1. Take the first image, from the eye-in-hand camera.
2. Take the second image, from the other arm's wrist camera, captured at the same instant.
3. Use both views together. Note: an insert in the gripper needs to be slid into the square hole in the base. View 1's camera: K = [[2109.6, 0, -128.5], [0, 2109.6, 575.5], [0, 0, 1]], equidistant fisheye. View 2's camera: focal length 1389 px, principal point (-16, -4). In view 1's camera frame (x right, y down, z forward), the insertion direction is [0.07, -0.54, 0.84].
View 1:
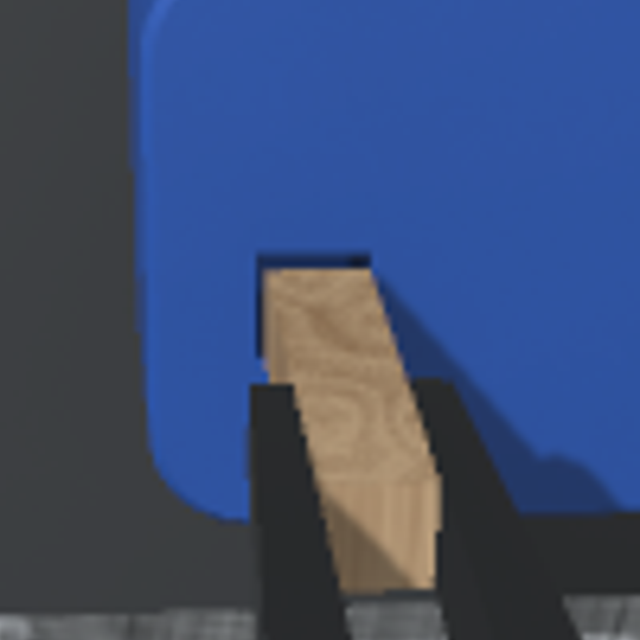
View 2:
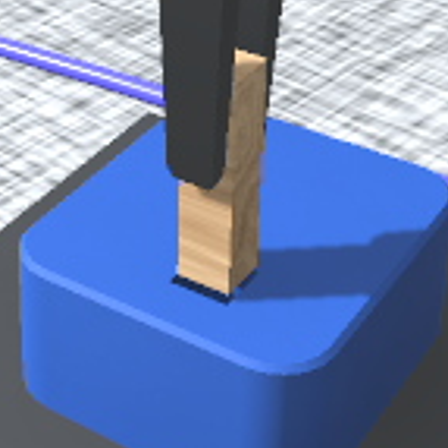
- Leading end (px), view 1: (317, 316)
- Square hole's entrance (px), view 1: (313, 306)
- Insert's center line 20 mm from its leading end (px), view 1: (352, 448)
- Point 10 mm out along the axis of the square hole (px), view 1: (330, 367)
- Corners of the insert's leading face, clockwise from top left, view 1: (266, 270), (369, 268), (366, 360), (265, 363)
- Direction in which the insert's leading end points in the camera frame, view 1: [0.07, -0.54, 0.84]
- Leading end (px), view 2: (217, 269)
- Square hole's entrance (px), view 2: (214, 276)
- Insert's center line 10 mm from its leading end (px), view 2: (219, 207)
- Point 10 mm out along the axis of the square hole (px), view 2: (216, 214)
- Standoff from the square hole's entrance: 1 mm
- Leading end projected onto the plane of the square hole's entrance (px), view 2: (217, 276)
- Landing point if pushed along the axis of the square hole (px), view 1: (315, 309)

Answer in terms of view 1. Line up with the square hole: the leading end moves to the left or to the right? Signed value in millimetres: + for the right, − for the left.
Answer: 0

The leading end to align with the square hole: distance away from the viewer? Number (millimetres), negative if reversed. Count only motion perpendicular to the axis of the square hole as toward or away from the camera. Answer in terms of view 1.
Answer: 0
